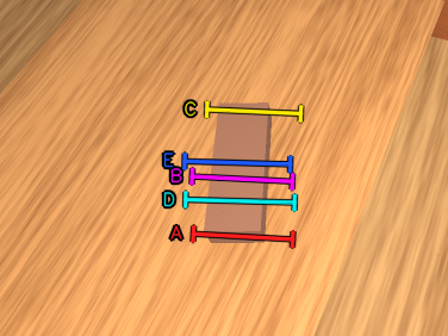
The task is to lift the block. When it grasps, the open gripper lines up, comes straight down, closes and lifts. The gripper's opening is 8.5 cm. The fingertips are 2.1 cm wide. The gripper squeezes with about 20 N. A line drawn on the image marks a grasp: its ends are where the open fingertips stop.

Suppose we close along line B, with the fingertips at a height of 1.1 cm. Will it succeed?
Yes
